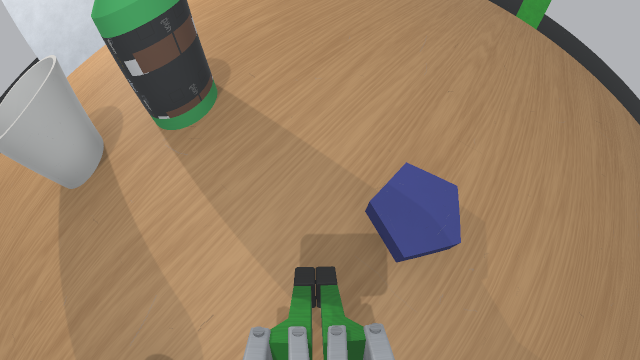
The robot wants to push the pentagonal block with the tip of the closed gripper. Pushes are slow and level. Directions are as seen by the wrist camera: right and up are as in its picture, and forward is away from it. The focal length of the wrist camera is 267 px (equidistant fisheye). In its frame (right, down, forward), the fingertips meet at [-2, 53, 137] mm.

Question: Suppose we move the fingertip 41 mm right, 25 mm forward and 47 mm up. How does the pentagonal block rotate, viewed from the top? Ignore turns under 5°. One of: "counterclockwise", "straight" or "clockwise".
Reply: clockwise

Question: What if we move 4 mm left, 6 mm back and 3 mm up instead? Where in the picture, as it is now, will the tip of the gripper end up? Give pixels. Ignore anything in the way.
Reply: [307, 278]

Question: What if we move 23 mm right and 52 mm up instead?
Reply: [360, 182]
